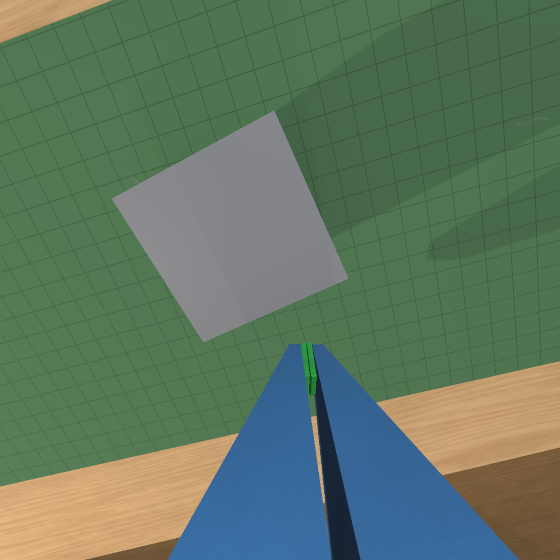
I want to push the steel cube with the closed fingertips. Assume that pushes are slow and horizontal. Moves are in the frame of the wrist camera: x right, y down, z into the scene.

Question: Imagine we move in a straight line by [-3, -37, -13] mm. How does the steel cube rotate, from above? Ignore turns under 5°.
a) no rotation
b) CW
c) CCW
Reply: c
